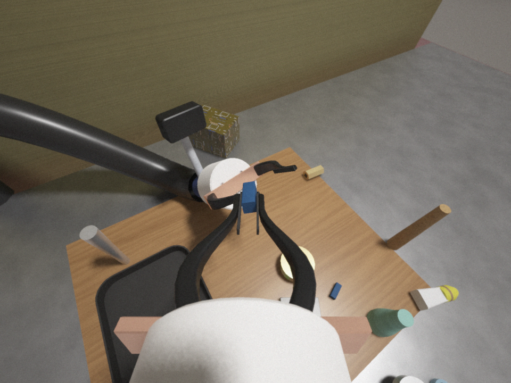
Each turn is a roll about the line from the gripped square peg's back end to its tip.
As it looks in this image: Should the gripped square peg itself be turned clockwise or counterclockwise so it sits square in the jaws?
Clockwise
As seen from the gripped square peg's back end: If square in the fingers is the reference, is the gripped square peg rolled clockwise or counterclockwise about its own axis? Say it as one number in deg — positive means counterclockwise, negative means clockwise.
11
